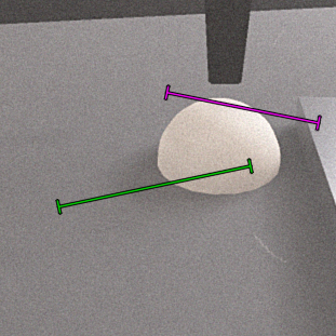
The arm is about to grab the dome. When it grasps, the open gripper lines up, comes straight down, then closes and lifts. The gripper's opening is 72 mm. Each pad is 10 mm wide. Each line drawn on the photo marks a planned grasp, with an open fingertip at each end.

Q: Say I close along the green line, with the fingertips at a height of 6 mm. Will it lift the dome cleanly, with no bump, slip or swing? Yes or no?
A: No
